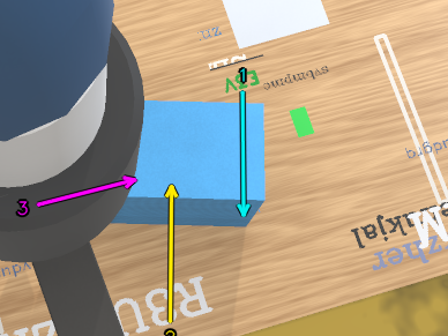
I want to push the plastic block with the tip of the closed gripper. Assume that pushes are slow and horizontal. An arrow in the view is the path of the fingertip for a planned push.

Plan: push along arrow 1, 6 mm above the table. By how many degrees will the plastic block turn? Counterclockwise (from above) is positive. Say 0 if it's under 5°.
-48
